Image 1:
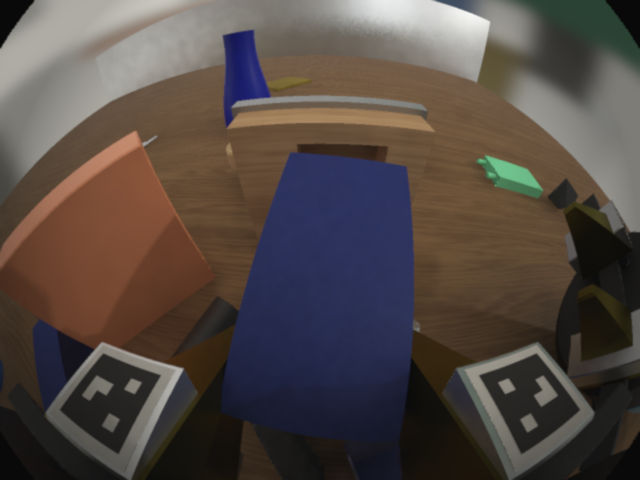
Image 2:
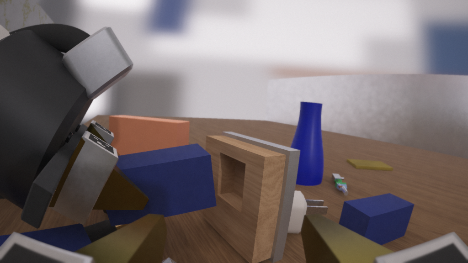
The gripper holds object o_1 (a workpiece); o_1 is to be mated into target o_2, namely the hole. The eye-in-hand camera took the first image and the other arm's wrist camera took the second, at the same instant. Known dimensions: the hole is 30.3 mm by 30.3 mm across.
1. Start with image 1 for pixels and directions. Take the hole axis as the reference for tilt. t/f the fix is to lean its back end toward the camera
true
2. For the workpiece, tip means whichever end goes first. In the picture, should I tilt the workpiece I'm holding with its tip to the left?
Yes
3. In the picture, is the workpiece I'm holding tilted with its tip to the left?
No
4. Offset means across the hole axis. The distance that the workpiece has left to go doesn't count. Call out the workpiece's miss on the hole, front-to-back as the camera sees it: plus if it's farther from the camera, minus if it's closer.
-7 mm
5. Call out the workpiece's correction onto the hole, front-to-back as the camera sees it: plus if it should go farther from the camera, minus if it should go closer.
+7 mm
